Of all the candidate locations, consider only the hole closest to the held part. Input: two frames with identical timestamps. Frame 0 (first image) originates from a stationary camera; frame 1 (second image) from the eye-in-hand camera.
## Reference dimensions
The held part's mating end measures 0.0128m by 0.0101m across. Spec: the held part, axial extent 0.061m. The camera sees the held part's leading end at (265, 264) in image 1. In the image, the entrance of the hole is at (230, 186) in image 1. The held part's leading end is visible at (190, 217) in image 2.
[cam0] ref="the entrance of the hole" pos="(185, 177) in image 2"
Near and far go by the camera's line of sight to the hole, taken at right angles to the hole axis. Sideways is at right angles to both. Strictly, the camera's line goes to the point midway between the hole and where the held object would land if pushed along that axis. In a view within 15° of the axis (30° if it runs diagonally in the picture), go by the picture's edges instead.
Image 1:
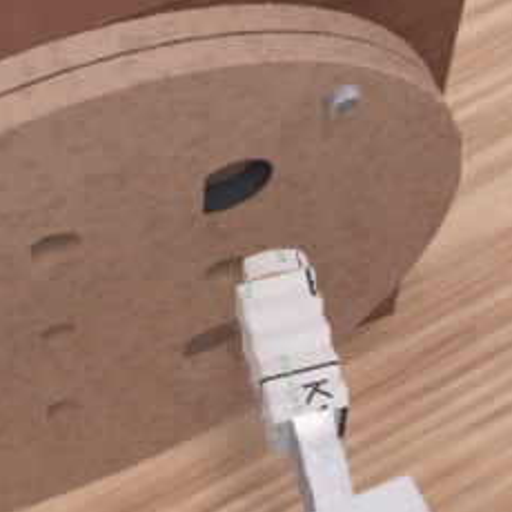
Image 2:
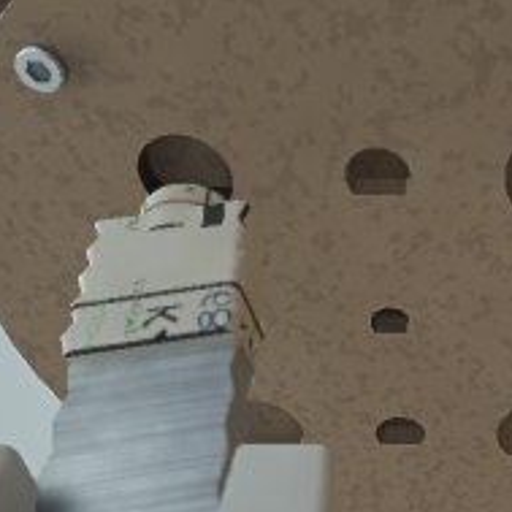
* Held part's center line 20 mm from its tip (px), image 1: (297, 386)
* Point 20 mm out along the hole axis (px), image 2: (142, 251)
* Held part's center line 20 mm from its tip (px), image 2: (171, 323)
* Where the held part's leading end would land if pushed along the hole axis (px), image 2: (213, 173)
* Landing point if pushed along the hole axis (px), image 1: (233, 198)

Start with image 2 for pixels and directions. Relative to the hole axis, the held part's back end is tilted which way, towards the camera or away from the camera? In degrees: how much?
3° away

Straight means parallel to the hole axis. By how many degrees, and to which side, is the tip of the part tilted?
11° to the left

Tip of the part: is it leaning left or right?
Left.

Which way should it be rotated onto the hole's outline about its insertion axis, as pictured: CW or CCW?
CW

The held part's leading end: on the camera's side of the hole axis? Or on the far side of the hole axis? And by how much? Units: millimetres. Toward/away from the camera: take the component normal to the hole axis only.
3.1 mm to the camera's side

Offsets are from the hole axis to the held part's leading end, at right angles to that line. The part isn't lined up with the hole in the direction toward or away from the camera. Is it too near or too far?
Too near
